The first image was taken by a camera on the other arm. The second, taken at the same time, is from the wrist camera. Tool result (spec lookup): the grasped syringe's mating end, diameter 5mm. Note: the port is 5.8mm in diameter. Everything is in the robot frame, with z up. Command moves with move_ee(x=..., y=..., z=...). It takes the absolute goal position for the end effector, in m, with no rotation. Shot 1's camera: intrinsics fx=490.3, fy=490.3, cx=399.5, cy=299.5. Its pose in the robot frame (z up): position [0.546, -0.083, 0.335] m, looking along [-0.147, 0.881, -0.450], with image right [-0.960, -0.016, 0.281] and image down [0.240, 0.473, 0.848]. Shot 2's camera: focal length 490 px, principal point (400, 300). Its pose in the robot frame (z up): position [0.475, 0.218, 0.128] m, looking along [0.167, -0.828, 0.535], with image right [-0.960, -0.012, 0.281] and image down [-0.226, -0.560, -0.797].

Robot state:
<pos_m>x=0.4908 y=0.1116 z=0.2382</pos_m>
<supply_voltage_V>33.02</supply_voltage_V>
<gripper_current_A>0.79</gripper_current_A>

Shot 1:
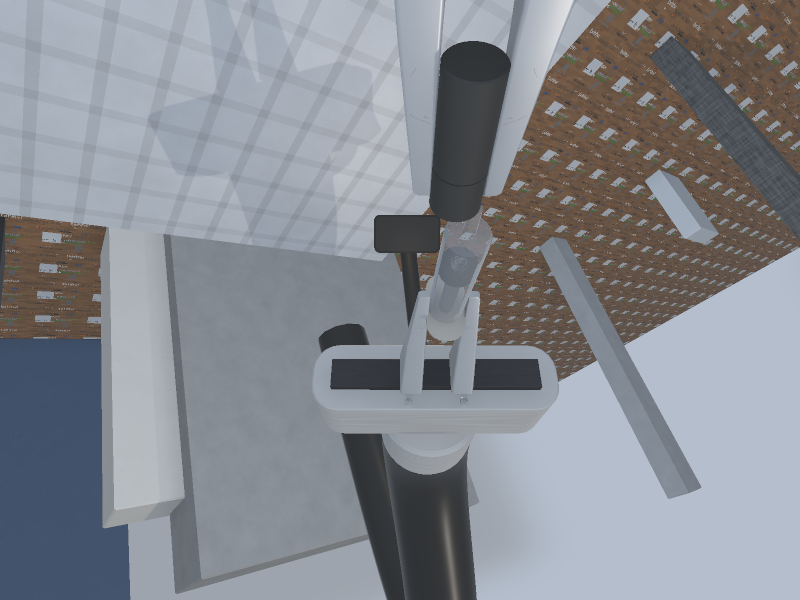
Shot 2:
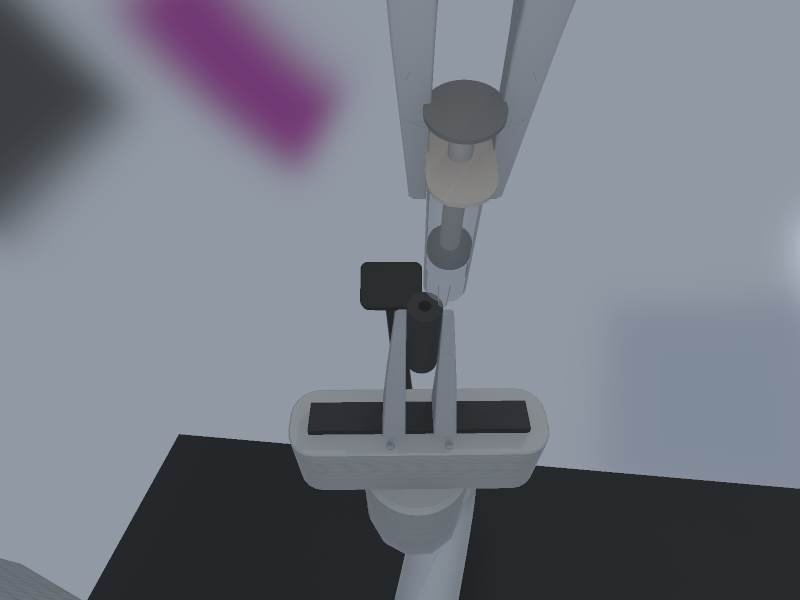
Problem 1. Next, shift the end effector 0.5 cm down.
move_ee(x=0.4908, y=0.1116, z=0.2332)
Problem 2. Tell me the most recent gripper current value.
0.79 A
